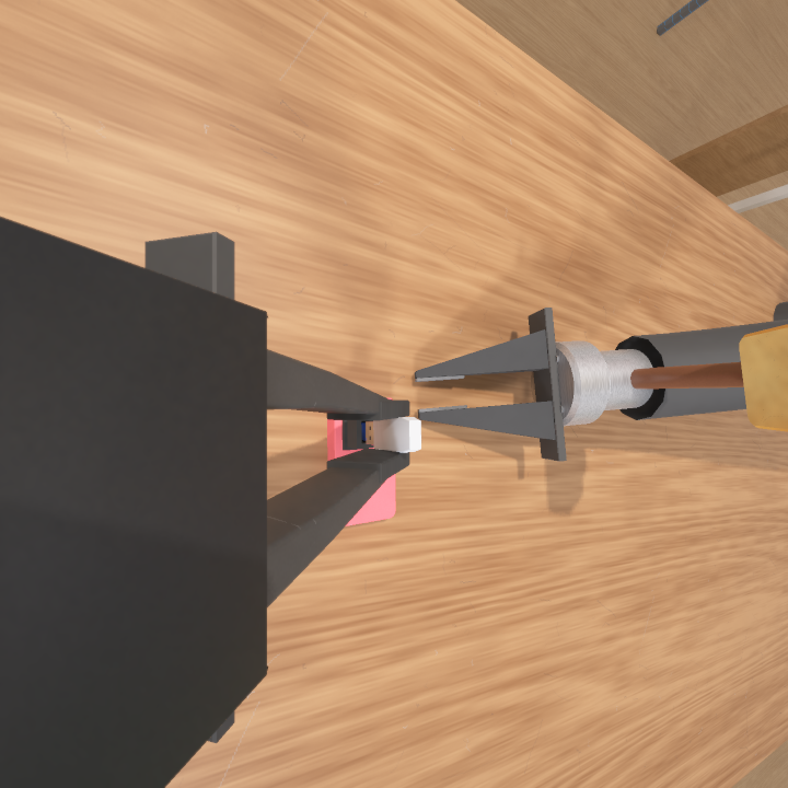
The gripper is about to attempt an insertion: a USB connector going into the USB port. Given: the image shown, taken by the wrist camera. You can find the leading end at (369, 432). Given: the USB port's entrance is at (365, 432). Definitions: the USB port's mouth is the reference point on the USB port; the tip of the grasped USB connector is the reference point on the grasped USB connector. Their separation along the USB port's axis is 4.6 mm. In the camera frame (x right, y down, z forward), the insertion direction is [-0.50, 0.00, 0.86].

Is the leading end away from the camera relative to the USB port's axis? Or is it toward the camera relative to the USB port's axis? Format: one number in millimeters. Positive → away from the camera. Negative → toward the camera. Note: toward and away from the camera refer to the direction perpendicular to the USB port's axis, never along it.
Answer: 0.0
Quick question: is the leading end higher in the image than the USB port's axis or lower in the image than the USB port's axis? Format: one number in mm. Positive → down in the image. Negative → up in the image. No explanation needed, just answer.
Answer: 0.0
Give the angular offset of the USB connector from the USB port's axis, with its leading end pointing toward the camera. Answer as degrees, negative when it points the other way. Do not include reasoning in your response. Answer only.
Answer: -1
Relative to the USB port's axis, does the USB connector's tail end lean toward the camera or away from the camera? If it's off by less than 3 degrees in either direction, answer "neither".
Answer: neither
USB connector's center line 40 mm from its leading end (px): (407, 434)
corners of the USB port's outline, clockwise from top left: (361, 420), (369, 420), (369, 443), (361, 443)
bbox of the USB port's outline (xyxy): [361, 420, 369, 443]
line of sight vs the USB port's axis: 26 degrees
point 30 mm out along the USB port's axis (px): (392, 436)
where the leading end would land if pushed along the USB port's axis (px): (365, 432)
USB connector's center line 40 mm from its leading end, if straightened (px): (408, 438)
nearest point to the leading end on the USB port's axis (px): (369, 432)
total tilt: 3 degrees
